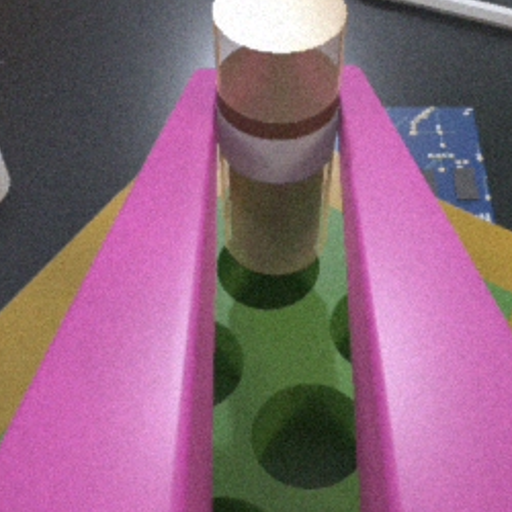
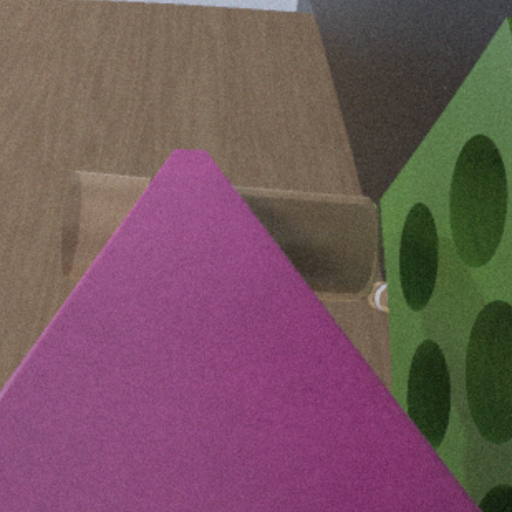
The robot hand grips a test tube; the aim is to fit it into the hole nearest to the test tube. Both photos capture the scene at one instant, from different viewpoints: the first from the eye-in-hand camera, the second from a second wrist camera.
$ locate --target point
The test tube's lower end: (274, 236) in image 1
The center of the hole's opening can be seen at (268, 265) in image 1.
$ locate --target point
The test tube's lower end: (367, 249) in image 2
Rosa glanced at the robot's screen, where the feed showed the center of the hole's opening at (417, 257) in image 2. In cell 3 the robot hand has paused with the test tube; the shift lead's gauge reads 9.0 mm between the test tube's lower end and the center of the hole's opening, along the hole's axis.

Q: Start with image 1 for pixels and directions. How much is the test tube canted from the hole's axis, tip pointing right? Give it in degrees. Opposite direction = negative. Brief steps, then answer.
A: Tip at (274, 236)
30 mm back along its center line: (277, 107)
If it were straight, that would be at (271, 110)
The difference has a component of 6.2 px right
At about 7.16 px/mm, that's 6.2 / 7.16 = 0.9 mm
Its back end leans asin(0.9 / 30) = 2° that way, so its tip points left
So: -2
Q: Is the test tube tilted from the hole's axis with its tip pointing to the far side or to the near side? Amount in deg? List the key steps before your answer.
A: If it were straight, the test tube would be seen about 36° from end-on
It's seen about 37° from end-on
Its back end leans 37 - 36 = 1° to the far side, so its tip points to the near side
So: 1° to the near side
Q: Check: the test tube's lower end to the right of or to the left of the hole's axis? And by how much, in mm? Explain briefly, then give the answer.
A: Tip at (274, 236), hole at (268, 265)
Gap along the axis ≈ 9.0 mm
Pushed straight in, it lands at (275, 265)
Its miss has a component of 7.6 px right
Scale that way ≈ 5.72 px/mm
Offset = 7.6 / 5.72 = 1.3 mm
So: 1.3 mm right
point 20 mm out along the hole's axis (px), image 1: (265, 195)
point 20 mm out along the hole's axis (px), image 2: (299, 254)
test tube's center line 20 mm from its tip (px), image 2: (244, 241)
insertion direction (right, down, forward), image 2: [1.00, 0.06, 0.03]
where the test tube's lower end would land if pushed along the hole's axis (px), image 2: (419, 250)
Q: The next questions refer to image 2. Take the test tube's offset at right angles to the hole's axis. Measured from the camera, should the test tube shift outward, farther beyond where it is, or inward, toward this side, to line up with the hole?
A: Outward
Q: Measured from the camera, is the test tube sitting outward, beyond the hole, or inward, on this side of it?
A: Inward
